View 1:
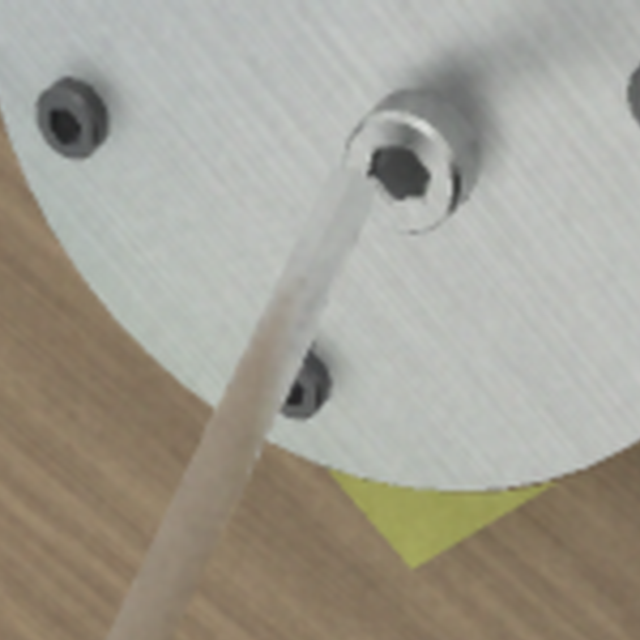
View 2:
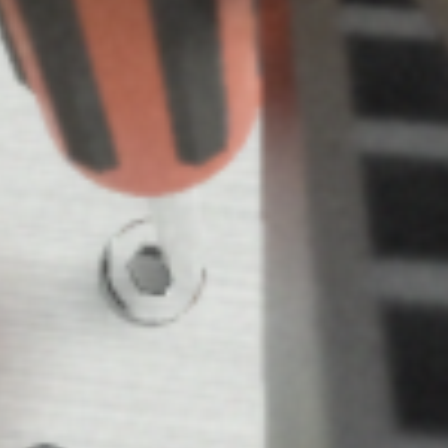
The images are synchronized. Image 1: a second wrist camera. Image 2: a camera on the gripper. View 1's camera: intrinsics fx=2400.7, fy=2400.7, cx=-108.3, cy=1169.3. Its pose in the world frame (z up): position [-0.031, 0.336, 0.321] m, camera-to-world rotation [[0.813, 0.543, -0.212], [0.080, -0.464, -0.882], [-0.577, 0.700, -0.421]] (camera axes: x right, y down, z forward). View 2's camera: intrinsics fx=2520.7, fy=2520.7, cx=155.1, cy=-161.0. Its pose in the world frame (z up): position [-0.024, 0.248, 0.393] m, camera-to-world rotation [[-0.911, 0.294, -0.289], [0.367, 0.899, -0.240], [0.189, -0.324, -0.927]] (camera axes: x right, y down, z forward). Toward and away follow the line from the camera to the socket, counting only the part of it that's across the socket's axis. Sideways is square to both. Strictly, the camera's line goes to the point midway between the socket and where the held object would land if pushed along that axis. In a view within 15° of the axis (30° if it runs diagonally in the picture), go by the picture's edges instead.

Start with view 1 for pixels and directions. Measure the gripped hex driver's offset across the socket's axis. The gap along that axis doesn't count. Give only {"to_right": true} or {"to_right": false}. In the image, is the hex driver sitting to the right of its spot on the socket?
{"to_right": false}

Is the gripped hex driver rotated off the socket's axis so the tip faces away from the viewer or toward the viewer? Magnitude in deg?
Toward, 2.6 degrees

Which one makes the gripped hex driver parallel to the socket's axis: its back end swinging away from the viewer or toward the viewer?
Toward

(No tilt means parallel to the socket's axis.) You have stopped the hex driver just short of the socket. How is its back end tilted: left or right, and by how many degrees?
Right, 14.1°

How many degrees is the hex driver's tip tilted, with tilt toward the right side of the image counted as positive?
-14.1°
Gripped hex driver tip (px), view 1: (352,185)
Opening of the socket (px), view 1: (398,176)
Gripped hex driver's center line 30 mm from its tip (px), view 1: (187,538)
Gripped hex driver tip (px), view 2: (185,260)
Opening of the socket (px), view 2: (155,268)
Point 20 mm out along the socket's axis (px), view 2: (206,223)
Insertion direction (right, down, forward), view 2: [-0.19, 0.32, 0.93]
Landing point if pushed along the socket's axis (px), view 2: (176,267)
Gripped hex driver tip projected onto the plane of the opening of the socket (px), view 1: (379,157)

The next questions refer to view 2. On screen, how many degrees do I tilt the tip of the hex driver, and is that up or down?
2.5°, up

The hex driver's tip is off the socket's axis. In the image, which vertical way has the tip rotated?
Down
